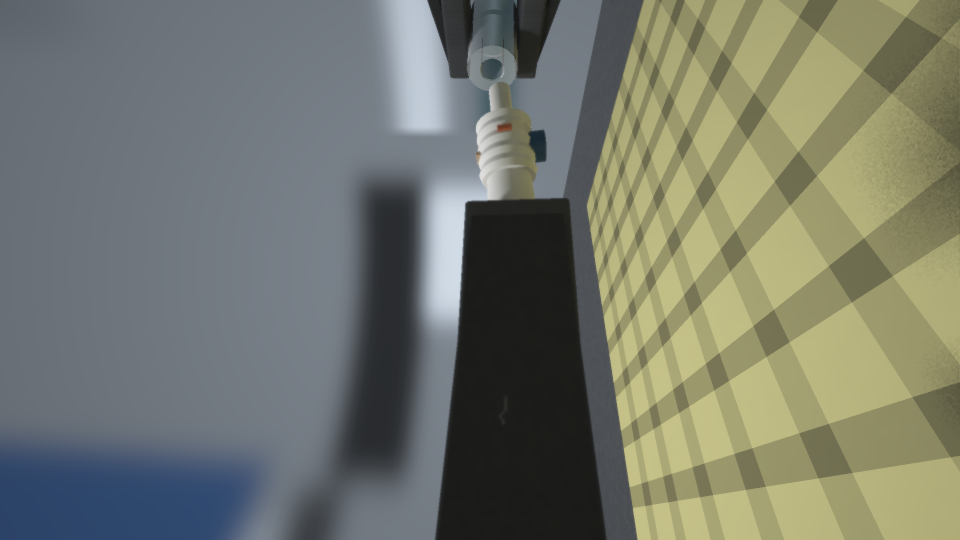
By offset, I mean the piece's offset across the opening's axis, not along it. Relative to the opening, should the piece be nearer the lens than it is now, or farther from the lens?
Farther

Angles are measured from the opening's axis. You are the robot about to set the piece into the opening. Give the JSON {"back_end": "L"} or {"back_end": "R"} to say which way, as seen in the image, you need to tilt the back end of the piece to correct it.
{"back_end": "L"}

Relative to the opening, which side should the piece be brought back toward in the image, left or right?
Left

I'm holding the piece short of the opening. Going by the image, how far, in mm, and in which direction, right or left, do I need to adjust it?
1.9 mm, left

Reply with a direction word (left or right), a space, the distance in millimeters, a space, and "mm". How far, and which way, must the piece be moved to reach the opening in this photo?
left 1.9 mm

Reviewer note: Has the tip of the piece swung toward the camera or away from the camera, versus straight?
The tip has swung 7.5° toward the camera.

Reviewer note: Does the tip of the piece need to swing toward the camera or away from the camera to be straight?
The tip needs to swing 7.5° away from the camera.
